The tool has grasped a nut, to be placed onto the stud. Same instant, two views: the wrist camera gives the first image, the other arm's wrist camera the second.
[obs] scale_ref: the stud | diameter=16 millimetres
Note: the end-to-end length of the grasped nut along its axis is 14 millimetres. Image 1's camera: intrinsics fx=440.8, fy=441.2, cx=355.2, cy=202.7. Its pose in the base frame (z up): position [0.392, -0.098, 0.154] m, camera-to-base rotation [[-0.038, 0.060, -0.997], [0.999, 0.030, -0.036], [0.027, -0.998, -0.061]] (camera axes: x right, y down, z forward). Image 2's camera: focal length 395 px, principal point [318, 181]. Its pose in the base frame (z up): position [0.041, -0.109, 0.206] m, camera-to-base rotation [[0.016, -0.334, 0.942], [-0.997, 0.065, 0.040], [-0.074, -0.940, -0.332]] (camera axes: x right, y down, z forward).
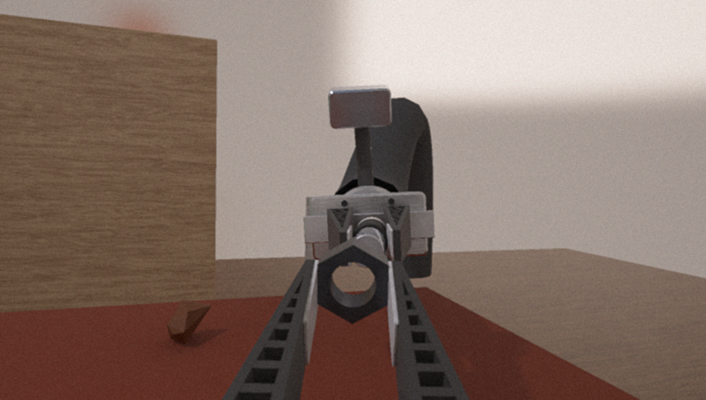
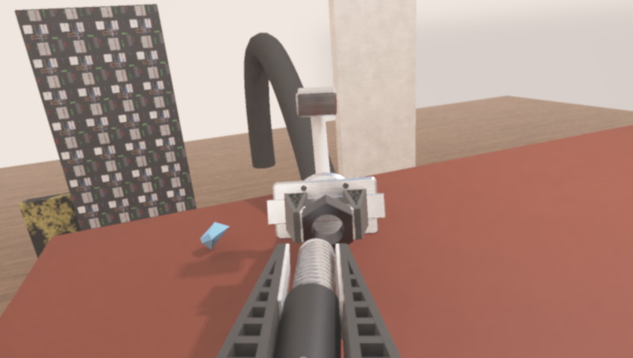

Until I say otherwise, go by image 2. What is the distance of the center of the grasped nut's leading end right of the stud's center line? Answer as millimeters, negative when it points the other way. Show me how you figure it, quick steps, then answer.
Leading end at [327, 230], stud at [316, 253]
Gap along the axis ≈ 30.2 mm
Pushed straight on, it lands at [326, 262]
Its miss has a component of 10.4 px right
Scale that way ≈ 2.3 px/mm
Offset = 10.4 / 2.3 = 4.5 mm
Answer: +4.5
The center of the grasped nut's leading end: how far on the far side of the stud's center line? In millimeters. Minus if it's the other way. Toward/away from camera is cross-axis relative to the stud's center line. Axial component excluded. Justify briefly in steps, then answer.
Leading end at [327, 230], stud at [316, 253]
Gap along the axis ≈ 30.2 mm
Pushed straight on, it lands at [326, 262]
Its miss has a component of 7.7 px away from the camera
Scale that way ≈ 1.99 px/mm
Offset = 7.7 / 1.99 = 3.9 mm
Answer: +3.9
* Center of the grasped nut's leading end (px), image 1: [353, 273]
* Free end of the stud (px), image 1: [367, 251]
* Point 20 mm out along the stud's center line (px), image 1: [365, 258]
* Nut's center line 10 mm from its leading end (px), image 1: [353, 281]
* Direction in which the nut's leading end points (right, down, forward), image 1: [0.01, -0.13, 0.99]
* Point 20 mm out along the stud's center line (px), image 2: [318, 232]
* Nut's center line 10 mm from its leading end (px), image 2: [327, 222]
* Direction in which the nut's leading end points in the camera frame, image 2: [0.00, 0.27, -0.96]
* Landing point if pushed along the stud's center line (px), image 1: [358, 260]
